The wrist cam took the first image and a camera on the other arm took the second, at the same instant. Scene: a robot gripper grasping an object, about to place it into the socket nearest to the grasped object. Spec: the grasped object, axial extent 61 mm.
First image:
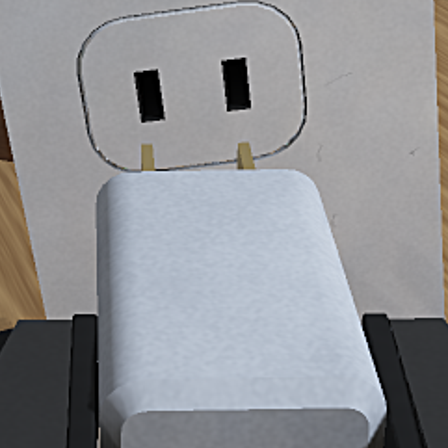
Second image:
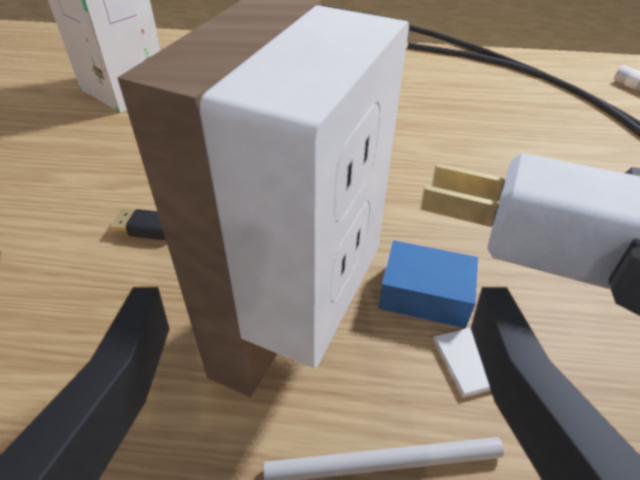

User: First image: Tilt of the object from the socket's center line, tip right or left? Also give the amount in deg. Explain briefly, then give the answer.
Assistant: Tip at x=194, y=163
50 mm back along its center line: x=231, y=398
If it were straight, that would be at x=224, y=413
The difference has a component of 8.8 px right
At about 10.07 px/mm, that's 8.8 / 10.07 = 0.9 mm
Its tail end leans asin(0.9 / 50) = 1° that way, so its tip points left
So: 1° left
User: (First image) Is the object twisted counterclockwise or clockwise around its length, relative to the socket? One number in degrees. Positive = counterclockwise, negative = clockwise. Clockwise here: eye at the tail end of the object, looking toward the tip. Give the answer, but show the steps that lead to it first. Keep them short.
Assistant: Across its tip, its midline runs from x=140, y=164 to x=247, y=162
Matched to the socket, that would run from x=141, y=170 to x=247, y=155
So it's rolled about 8° clockwise
So: -8
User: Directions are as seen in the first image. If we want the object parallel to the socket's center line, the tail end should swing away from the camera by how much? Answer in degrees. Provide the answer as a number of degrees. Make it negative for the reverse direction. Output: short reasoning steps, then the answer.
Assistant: Tip at x=194, y=163
50 mm back along its center line: x=231, y=398
If it were straight, that would be at x=224, y=413
The difference has a component of 13.7 px towards the camera
At about 7.84 px/mm, that's 13.7 / 7.84 = 1.7 mm
Its tail end leans asin(1.7 / 50) = 2° that way, so its tip points away from the camera
So: 2
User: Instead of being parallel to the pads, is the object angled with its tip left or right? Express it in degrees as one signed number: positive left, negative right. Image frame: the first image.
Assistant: 1
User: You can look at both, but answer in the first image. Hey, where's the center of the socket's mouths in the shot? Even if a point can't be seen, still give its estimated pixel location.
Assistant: x=192, y=90
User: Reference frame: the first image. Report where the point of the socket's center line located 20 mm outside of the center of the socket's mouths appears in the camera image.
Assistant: x=201, y=158
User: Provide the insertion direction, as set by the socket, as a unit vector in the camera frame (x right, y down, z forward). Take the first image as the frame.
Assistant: [0.00, -0.47, 0.88]
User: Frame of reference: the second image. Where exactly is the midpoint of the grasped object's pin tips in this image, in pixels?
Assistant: x=427, y=185
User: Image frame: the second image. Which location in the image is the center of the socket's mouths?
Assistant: x=358, y=162
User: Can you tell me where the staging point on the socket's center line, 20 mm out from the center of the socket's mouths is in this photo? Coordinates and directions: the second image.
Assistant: x=430, y=181
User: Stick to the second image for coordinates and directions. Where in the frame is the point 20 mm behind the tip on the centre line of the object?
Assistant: x=507, y=204
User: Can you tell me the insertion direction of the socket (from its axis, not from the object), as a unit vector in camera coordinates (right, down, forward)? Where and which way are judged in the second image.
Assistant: [-0.91, -0.30, 0.29]
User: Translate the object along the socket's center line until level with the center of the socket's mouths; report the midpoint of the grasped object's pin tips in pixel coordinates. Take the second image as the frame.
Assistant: x=356, y=166
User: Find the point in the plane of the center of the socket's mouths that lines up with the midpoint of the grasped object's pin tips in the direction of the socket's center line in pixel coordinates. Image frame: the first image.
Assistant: x=186, y=95
